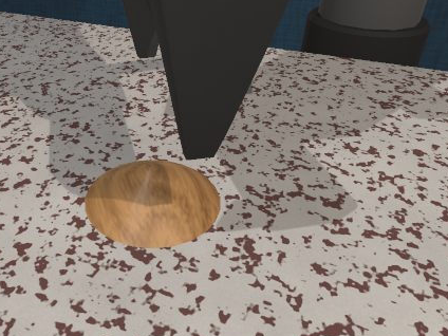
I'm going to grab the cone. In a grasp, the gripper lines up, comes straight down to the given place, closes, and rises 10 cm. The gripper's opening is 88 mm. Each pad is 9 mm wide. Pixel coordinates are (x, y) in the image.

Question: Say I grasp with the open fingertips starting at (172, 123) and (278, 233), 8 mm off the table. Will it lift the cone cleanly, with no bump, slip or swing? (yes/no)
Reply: no
